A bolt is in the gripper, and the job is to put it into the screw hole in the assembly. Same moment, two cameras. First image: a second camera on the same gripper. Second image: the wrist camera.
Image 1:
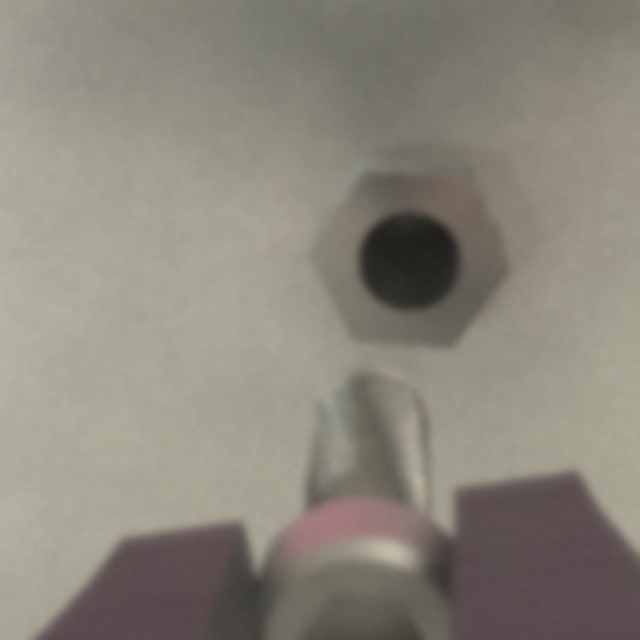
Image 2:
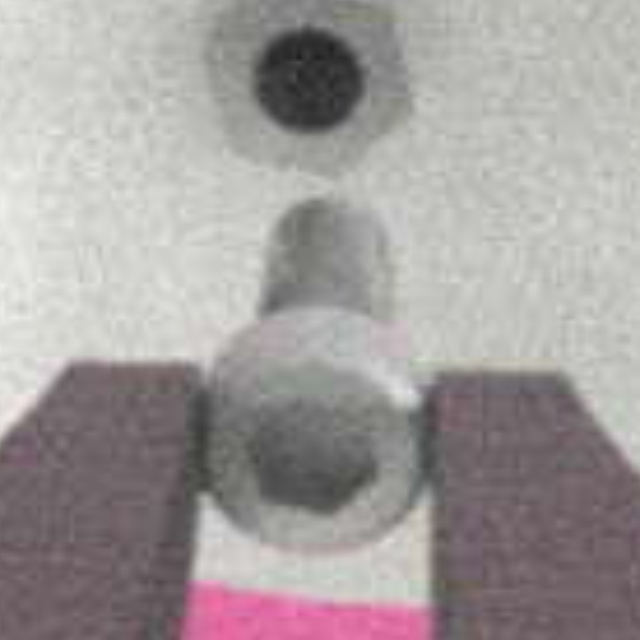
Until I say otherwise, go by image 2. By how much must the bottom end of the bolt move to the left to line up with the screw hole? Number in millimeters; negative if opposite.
2
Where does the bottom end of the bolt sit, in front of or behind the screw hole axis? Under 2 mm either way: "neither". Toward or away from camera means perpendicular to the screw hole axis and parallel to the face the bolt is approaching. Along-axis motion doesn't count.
neither
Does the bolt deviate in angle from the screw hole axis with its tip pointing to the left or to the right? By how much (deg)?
0 deg
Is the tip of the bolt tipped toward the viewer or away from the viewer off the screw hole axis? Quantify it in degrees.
Away, 3 deg
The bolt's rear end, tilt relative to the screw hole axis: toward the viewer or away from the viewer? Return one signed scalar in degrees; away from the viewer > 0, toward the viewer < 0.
-3
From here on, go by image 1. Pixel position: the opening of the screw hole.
(409, 262)
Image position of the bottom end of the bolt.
(370, 417)
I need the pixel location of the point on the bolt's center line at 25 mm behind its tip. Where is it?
(363, 618)
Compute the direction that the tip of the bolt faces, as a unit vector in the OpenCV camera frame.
[0.01, -0.52, 0.85]
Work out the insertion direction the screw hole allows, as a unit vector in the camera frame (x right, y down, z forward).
[0.03, -0.47, 0.88]
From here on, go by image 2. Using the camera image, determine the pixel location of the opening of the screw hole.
(307, 82)
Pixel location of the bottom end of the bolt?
(328, 251)
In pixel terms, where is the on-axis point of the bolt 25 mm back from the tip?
(314, 437)
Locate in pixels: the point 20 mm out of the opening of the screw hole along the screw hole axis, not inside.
(297, 193)
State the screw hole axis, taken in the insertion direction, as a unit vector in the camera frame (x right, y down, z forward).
[0.02, -0.52, 0.86]
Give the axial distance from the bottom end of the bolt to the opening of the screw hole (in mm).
29 mm
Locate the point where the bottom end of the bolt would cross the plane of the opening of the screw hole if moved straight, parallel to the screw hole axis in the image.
(338, 78)
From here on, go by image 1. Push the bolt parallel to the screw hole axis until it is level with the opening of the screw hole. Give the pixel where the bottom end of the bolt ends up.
(381, 270)
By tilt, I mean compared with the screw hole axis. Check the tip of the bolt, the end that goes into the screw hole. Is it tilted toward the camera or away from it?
Toward the camera
